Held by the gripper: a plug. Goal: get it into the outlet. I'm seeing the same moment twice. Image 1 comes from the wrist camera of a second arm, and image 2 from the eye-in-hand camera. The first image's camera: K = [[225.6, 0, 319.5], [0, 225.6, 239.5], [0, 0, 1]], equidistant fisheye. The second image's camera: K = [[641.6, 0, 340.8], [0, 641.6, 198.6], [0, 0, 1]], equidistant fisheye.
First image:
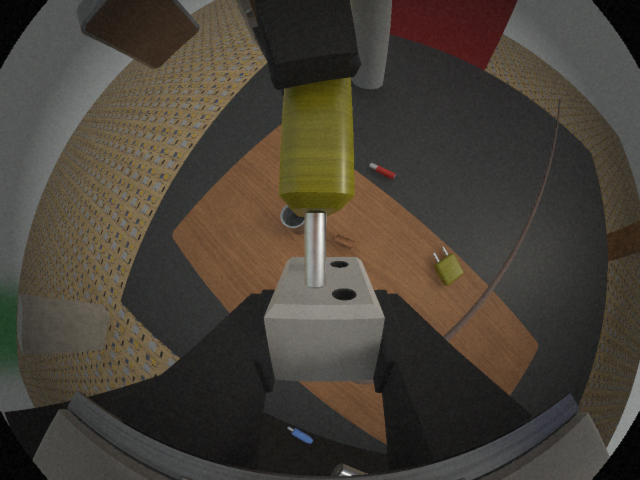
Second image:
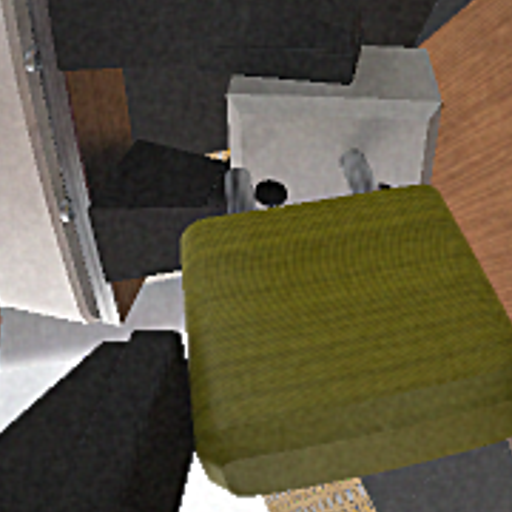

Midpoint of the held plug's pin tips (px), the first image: [313, 276]
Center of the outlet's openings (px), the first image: [341, 277]
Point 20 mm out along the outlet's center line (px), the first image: [343, 204]
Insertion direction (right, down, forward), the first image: [0.01, 0.96, 0.28]
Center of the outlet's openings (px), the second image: [325, 195]
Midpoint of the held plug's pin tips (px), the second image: [294, 167]
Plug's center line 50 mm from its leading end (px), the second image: [374, 430]
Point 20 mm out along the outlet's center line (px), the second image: [323, 275]
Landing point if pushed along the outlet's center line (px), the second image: [295, 158]
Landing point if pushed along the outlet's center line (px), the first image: [313, 285]

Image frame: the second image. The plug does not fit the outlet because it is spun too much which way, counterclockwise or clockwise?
counterclockwise

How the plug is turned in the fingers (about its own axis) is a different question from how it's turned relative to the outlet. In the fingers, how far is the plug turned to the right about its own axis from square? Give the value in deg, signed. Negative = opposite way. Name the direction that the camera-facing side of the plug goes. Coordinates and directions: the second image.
0

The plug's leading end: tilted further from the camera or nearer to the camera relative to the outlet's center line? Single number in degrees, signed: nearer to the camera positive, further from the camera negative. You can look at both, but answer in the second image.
0

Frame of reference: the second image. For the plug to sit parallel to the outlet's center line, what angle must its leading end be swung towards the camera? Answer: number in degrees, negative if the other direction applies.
0

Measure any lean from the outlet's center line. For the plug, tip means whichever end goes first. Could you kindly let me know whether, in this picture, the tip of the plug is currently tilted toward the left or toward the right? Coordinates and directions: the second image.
The tip is tilted toward the left.

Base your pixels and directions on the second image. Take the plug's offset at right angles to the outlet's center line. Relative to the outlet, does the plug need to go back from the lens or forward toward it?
Back from the lens, 7.2 mm.

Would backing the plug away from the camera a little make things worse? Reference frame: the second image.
No

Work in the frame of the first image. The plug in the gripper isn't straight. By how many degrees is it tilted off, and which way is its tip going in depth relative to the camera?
13°, tip toward the camera

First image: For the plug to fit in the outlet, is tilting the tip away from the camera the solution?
Yes
